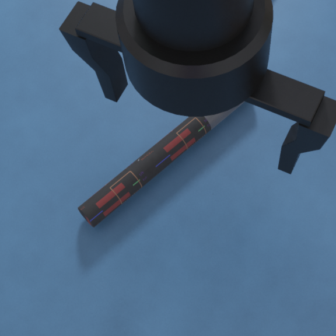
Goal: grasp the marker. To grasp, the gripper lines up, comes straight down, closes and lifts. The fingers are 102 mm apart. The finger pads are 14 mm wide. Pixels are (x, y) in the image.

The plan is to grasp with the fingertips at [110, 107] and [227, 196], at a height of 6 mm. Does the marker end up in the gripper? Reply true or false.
true
